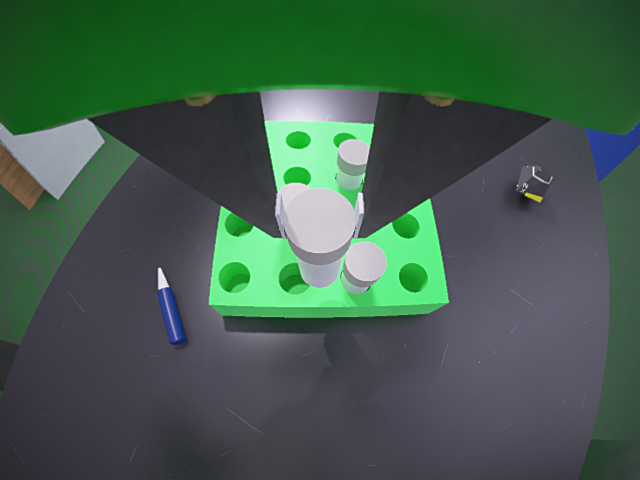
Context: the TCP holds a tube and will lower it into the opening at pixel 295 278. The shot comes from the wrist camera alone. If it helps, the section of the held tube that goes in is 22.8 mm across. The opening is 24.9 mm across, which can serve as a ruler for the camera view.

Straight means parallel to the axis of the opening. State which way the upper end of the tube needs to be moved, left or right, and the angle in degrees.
Right, 3 degrees
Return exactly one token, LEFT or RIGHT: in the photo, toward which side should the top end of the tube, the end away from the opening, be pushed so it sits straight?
RIGHT
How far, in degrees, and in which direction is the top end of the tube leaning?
3° to the left
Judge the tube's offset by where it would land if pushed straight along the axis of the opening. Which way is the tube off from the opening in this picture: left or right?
right
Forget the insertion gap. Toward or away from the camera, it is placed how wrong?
Too much toward the camera
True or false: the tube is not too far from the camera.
True
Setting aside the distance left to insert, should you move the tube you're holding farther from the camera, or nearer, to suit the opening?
Farther
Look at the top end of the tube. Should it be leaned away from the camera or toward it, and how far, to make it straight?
Away from the camera, 3 degrees
